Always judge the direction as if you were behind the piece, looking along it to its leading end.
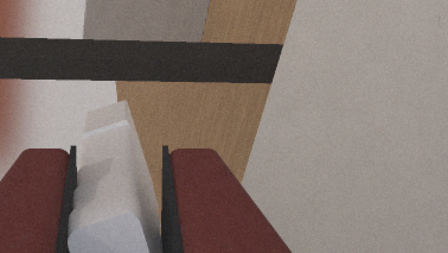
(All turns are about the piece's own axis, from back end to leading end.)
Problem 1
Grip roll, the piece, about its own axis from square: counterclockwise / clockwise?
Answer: Counterclockwise

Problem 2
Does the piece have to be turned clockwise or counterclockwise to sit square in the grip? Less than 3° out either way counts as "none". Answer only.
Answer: Clockwise
